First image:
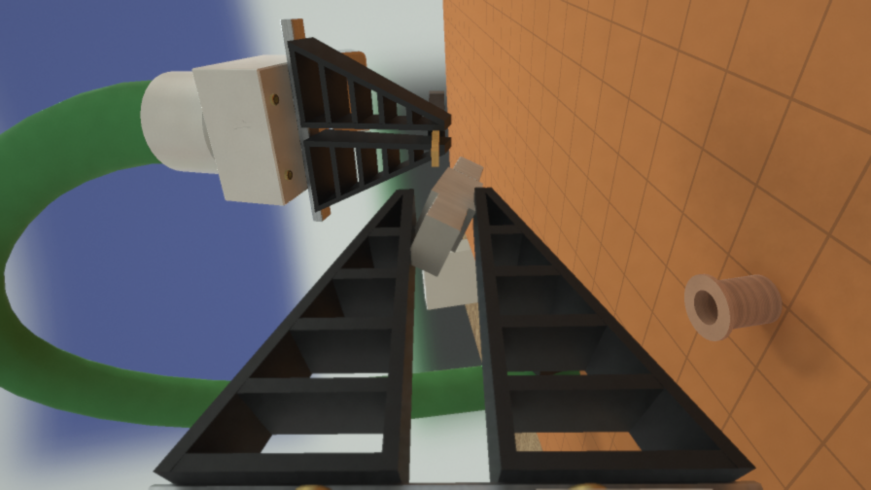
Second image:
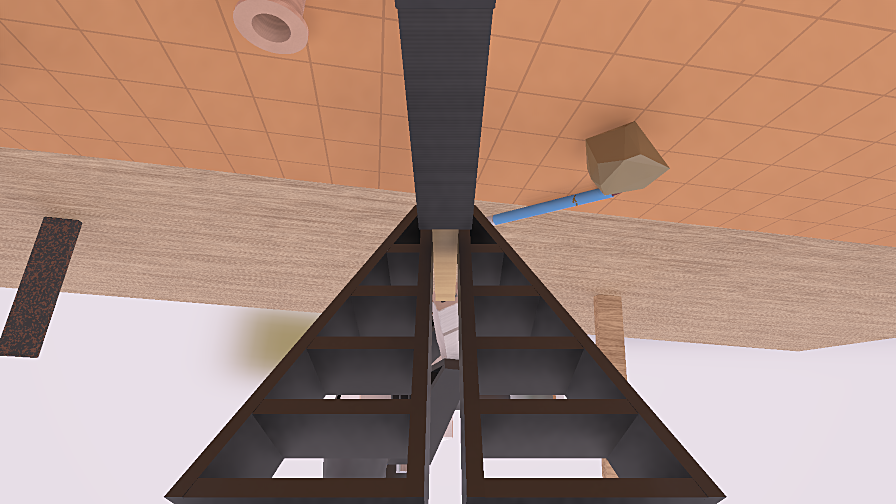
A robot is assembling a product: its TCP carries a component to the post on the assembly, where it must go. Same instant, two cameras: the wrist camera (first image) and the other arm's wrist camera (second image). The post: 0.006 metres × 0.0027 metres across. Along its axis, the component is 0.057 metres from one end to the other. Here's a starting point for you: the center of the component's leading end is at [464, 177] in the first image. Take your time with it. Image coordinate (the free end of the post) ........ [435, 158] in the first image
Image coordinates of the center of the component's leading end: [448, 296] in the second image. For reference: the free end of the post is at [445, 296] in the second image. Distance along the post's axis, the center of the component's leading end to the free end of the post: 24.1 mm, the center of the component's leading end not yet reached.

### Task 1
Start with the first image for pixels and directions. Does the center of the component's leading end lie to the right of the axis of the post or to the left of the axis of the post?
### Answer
right
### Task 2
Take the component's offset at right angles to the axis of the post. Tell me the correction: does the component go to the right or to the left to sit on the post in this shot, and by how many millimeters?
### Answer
To the left, 10 millimeters
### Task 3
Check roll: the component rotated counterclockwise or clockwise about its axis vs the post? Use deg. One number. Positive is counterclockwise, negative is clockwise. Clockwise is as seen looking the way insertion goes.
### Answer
-25
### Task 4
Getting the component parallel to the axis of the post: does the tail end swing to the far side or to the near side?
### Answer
far side
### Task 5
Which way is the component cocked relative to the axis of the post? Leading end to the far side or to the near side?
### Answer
far side
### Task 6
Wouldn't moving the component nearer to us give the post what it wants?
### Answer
No
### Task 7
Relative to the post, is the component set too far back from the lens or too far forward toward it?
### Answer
Too far forward toward the lens, 1 mm.
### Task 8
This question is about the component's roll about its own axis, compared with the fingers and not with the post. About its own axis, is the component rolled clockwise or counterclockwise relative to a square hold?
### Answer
clockwise
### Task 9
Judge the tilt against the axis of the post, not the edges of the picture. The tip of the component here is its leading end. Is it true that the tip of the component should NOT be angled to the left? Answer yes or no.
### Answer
no
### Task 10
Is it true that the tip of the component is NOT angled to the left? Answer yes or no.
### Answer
yes
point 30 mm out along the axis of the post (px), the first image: [434, 187]
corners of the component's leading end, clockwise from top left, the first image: [460, 155], [484, 167], [468, 198], [445, 187]
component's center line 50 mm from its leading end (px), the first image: [437, 234]
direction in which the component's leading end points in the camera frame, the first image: [0.19, -0.39, 0.90]
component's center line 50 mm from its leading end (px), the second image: [456, 355]
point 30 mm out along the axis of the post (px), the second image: [445, 327]
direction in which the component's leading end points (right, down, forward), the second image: [-0.08, -0.61, -0.79]
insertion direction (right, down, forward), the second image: [0.00, -0.46, -0.89]
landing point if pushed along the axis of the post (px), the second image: [448, 267]
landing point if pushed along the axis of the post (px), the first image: [461, 155]
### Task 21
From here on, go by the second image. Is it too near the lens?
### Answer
No
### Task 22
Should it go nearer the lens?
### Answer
Yes
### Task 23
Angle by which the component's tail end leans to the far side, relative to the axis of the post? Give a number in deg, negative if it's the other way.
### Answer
-10
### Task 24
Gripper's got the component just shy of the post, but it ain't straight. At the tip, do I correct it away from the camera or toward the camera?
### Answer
Toward
